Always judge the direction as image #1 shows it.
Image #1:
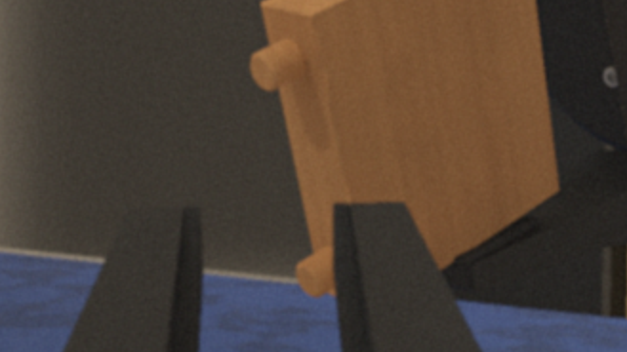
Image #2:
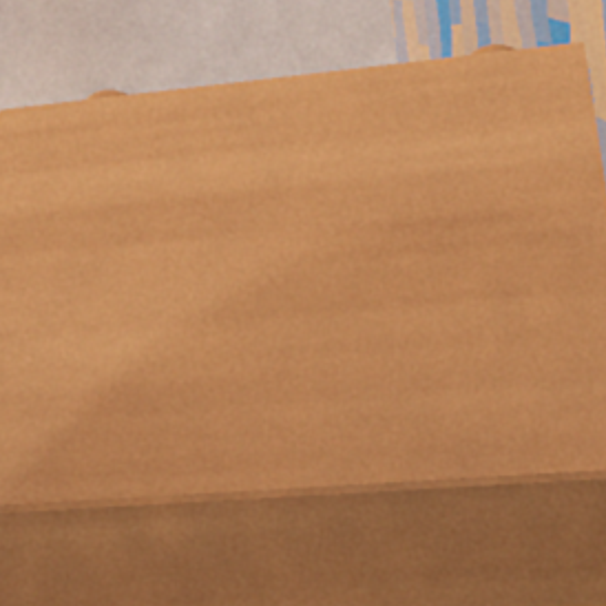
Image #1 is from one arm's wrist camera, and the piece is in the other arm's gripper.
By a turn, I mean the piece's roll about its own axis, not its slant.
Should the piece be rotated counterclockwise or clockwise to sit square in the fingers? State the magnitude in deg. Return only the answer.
11° counterclockwise
